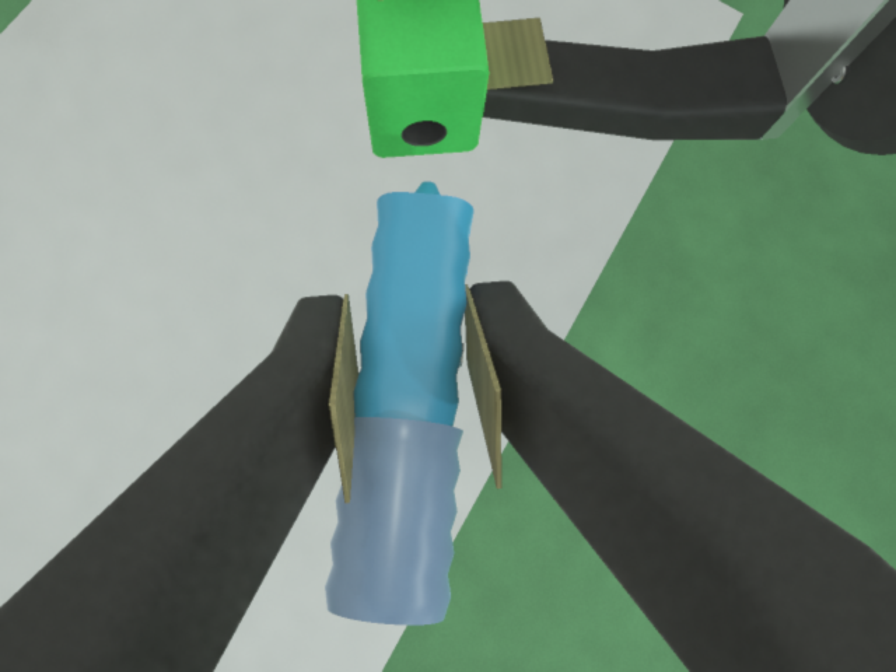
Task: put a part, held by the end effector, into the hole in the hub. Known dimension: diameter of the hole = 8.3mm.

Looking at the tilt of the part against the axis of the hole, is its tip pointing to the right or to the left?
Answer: Right
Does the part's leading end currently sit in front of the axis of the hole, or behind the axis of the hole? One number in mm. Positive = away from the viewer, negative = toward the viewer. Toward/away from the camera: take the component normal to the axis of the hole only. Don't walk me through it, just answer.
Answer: +1.4
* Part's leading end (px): [428, 185]
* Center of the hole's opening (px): [424, 133]
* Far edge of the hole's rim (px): [425, 145]
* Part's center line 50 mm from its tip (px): [402, 447]
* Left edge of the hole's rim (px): [403, 136]
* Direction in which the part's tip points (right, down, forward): [0.09, -0.96, 0.26]
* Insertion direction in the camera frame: [-0.09, -0.96, 0.26]
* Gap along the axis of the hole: 10.2 mm
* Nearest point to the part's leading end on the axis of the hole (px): [428, 181]
